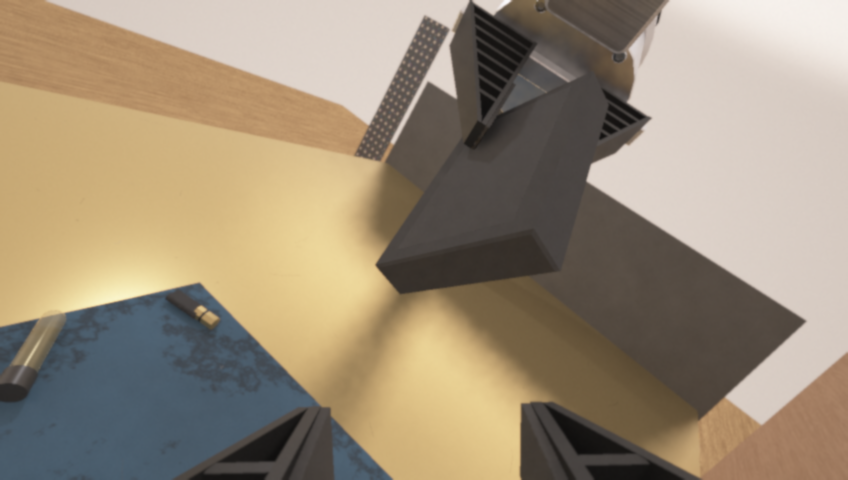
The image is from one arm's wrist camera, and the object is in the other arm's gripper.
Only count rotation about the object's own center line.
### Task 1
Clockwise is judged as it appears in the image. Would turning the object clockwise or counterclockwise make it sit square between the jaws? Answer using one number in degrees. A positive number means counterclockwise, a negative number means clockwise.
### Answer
29

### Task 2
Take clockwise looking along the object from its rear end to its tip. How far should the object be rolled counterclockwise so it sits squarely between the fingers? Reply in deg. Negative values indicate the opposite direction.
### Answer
-29

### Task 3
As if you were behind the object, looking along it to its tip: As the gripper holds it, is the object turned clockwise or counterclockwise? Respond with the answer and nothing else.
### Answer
counterclockwise

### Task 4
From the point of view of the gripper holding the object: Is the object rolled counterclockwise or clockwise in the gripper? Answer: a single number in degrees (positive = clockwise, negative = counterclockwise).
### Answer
-29
